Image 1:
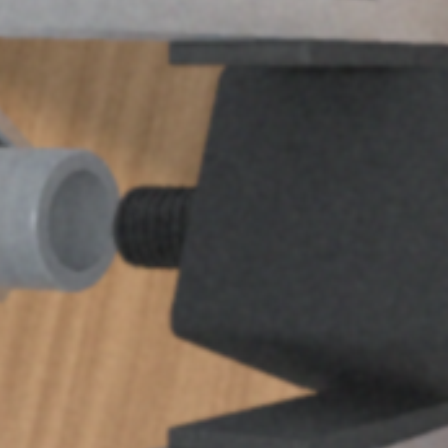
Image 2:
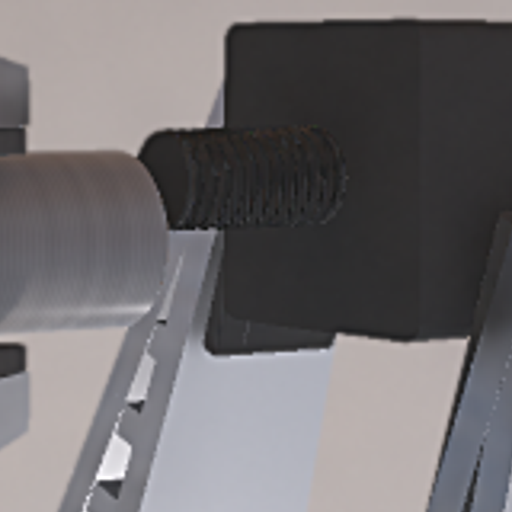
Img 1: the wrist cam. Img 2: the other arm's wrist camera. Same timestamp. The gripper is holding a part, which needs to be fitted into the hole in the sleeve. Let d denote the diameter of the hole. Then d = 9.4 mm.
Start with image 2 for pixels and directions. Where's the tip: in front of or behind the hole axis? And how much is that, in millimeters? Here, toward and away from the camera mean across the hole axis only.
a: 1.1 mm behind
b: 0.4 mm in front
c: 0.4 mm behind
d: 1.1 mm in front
d

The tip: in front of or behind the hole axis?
In front
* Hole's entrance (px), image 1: (80,220)
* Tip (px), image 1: (136,226)
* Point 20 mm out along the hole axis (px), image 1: (259,226)
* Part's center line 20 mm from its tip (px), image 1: (315,234)
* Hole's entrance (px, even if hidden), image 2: (120,238)
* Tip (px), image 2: (160,179)
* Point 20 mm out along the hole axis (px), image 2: (329,229)
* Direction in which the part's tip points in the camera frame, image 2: [-0.85, 0.00, -0.52]
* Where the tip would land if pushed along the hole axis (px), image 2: (126,180)
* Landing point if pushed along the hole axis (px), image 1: (110,225)

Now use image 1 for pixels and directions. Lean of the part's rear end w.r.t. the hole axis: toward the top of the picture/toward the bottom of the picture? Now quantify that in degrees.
0°
